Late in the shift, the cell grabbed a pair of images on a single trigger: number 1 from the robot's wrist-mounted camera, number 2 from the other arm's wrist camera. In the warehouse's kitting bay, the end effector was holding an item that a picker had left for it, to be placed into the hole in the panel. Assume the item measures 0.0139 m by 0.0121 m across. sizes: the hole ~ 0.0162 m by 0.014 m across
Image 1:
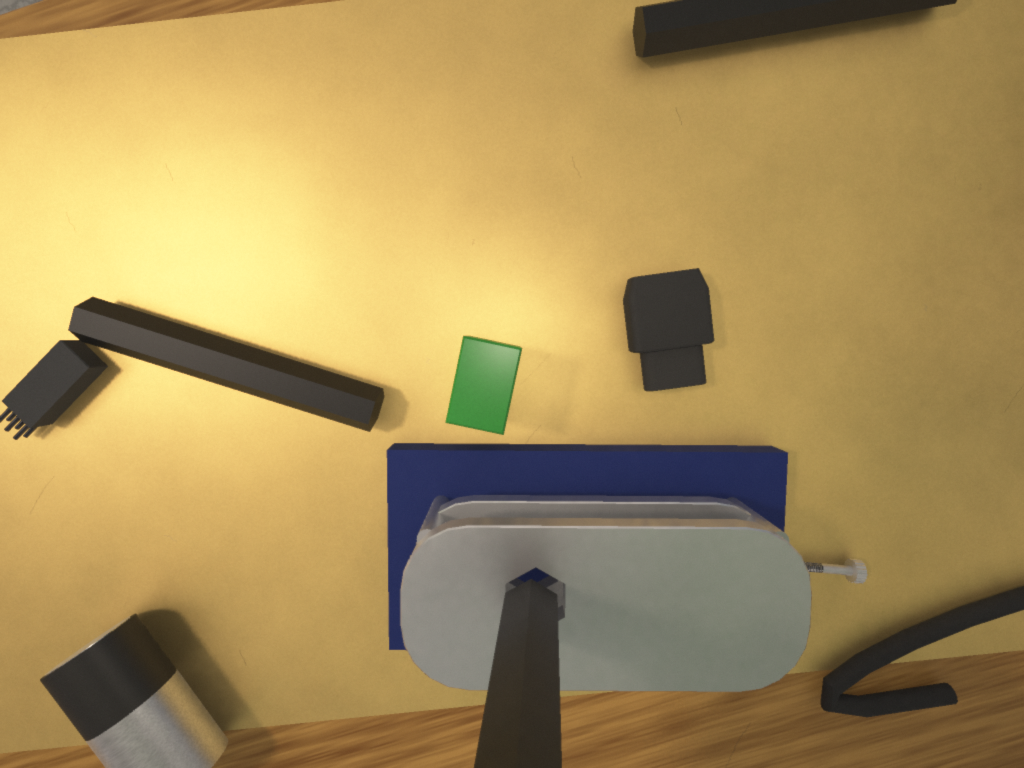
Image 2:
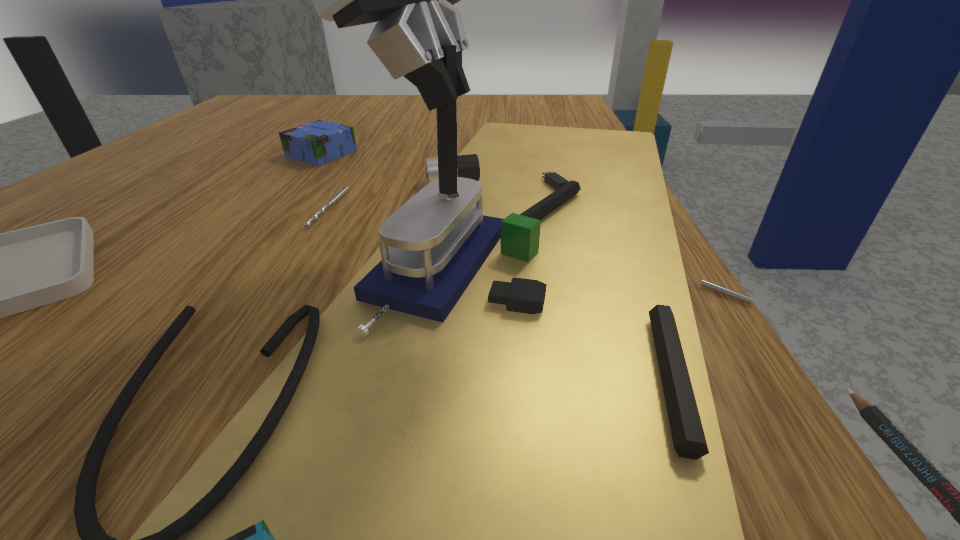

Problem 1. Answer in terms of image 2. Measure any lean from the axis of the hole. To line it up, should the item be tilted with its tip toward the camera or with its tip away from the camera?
Tilt it 4° with its tip away from the camera.
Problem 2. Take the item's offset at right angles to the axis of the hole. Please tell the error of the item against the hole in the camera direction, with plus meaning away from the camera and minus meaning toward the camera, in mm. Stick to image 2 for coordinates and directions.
+1.3 mm
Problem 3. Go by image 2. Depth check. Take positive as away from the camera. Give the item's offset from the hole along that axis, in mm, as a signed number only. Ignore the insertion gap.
+1.3
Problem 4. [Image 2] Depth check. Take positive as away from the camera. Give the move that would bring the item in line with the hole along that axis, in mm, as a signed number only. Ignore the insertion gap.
-1.3
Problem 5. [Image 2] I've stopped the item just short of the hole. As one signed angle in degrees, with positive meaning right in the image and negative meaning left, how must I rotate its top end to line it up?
-2°
